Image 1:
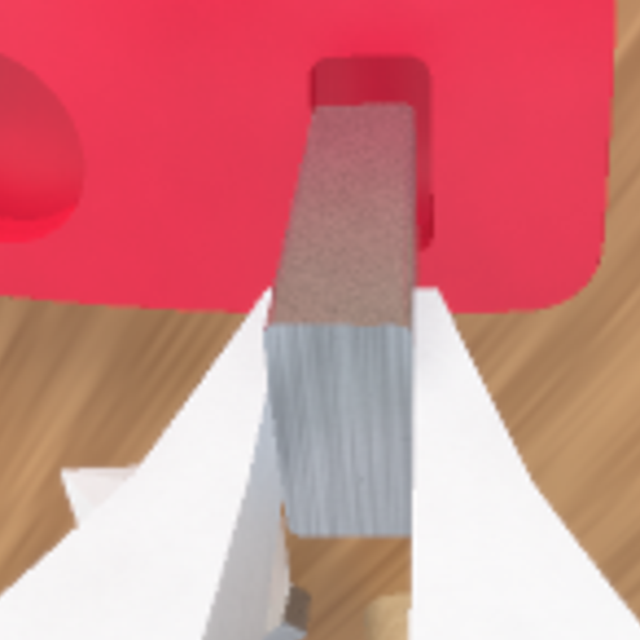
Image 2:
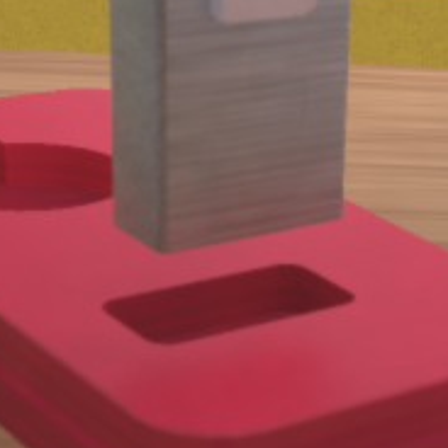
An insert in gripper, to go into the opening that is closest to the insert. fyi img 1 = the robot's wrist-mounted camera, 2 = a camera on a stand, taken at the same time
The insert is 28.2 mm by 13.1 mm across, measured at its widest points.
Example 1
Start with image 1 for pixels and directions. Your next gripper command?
It's lined up and straight, so slide it straight in.

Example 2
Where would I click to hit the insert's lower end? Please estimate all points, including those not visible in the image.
[367, 200]

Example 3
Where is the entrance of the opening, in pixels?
[372, 160]

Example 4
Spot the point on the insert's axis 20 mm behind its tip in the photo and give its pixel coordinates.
[359, 286]

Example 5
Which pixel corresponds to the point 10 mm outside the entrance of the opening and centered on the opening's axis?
[369, 194]

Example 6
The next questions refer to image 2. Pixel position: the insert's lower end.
[230, 220]

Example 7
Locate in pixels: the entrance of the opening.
[230, 301]

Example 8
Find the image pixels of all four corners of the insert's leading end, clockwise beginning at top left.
[109, 223], [291, 190], [346, 218], [161, 255]

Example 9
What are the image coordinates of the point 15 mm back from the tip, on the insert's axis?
[231, 110]

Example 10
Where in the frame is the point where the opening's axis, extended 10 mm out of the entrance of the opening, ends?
[231, 232]

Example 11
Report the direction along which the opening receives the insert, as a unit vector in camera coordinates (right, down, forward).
[-0.07, 0.90, 0.43]

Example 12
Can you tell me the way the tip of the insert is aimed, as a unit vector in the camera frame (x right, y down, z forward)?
[-0.07, 0.90, 0.43]

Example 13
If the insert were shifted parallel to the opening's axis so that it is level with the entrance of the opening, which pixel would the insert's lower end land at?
[229, 301]

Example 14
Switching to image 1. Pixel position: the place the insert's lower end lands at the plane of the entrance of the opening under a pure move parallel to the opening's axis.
[371, 160]
